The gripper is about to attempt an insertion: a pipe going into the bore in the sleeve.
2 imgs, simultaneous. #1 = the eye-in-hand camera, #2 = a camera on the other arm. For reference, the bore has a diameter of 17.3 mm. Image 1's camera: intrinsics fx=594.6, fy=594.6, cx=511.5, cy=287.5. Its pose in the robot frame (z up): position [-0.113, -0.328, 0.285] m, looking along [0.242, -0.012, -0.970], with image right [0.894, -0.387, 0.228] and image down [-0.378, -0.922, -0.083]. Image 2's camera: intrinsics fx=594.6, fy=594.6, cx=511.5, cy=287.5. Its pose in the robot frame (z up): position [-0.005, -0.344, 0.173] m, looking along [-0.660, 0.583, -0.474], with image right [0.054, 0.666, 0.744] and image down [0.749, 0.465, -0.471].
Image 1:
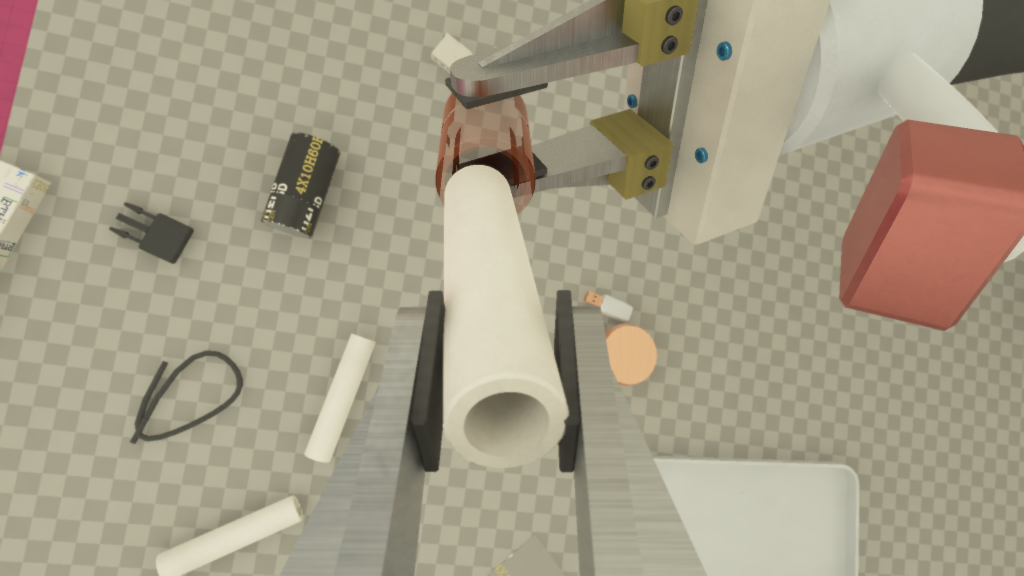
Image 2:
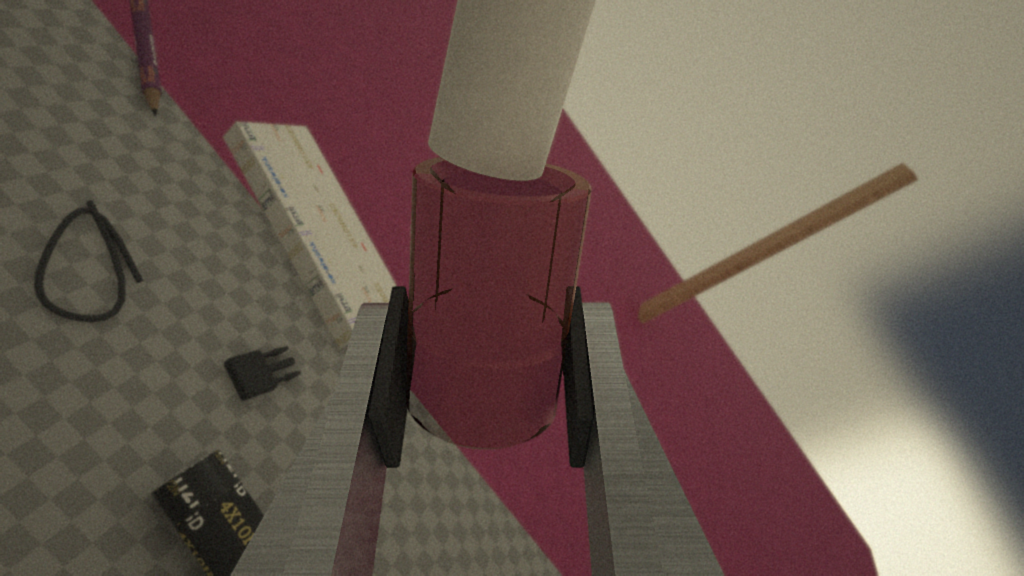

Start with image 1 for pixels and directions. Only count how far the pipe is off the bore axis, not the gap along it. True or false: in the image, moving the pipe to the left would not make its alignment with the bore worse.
False
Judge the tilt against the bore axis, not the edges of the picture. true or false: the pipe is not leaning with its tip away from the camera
false
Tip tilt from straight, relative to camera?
10° away from the camera.
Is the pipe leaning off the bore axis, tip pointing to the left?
Yes
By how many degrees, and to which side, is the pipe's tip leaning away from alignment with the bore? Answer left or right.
3 degrees, left
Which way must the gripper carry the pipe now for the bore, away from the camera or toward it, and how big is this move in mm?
Toward the camera, 2.8 mm.
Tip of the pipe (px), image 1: (477, 197)
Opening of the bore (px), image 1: (485, 183)
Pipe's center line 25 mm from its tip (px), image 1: (483, 239)
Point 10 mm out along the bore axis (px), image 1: (485, 204)
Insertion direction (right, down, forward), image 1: [-0.03, -0.64, 0.77]
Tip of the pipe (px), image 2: (486, 156)
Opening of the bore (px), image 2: (503, 175)
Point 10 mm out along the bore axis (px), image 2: (510, 102)
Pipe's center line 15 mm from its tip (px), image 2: (514, 48)
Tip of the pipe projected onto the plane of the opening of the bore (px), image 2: (485, 169)
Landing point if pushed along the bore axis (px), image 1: (477, 193)
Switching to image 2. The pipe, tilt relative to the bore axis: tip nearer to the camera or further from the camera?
Further
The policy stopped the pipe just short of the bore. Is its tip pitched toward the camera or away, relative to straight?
Its tip is pitched away from the camera.
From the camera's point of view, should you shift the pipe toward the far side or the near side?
The near side
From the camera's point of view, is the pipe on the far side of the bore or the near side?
The far side
